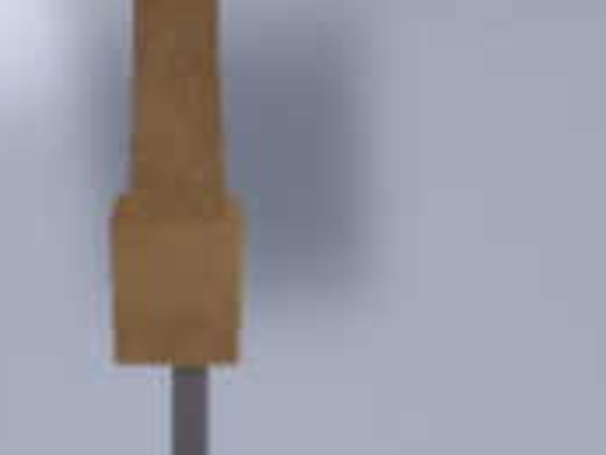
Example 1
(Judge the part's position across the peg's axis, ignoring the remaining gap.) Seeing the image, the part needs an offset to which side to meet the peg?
The right
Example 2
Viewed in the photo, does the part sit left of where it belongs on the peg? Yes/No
Yes
